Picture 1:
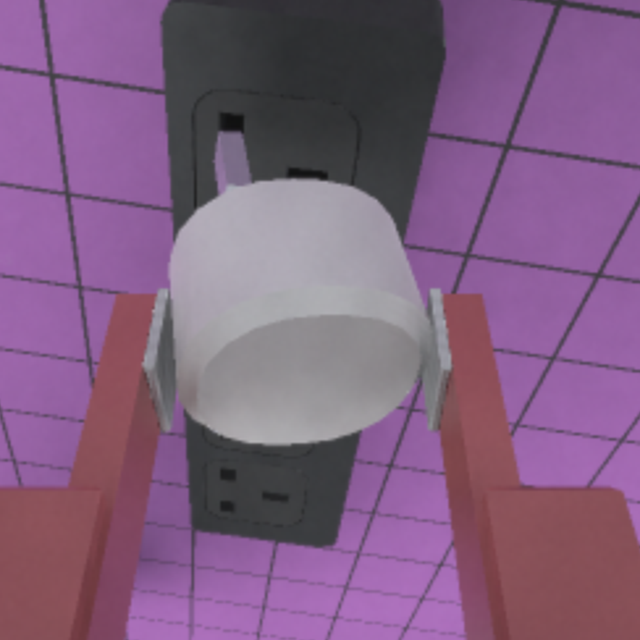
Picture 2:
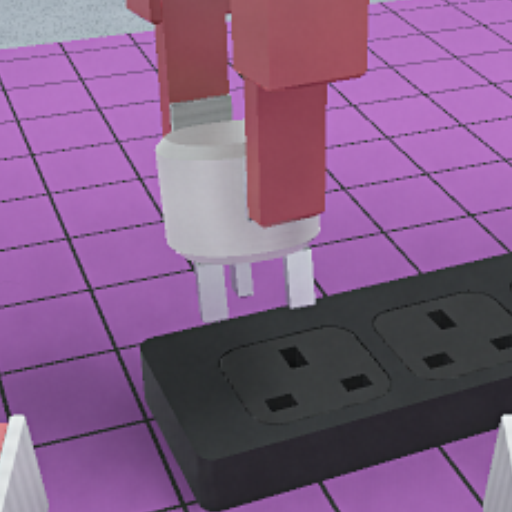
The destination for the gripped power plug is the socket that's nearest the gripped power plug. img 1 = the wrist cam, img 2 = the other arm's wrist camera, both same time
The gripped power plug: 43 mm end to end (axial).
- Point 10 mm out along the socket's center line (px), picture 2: [305, 342]

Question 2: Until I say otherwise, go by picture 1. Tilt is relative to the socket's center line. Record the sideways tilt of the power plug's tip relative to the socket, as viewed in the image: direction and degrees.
Left, 16°

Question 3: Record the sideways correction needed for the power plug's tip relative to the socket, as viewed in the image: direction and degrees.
Right, 16°

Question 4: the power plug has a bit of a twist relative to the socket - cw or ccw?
cw
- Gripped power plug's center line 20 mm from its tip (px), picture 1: [286, 274]
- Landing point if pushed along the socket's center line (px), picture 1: [286, 119]
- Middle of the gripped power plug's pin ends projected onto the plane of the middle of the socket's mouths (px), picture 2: [250, 381]
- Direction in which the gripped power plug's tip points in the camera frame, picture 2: [0.08, 0.92, 0.39]
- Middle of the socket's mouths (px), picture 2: [304, 372]
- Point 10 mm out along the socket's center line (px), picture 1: [267, 203]
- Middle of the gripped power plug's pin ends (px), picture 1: [270, 196]
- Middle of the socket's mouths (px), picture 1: [273, 174]
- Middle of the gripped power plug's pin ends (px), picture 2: [249, 301]
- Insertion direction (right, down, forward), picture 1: [0.09, -0.69, 0.72]

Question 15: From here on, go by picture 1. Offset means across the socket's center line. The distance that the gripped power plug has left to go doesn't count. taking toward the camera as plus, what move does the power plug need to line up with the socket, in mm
-15 mm

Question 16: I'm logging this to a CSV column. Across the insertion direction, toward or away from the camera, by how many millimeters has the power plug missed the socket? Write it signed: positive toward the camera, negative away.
15
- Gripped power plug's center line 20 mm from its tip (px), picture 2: [241, 224]
